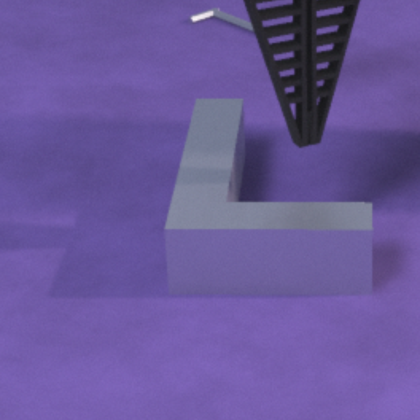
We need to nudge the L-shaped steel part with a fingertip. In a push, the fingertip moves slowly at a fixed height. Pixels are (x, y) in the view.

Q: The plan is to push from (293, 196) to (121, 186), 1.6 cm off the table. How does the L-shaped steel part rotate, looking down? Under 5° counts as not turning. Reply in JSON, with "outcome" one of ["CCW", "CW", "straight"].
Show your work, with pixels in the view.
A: In the view, it goes mostly left.
The center of mass is at (236, 206).
The push's line passes above the center of mass.
Pushing left, above the center of mass, turns it counterclockwise.
Answer: {"outcome": "CCW"}
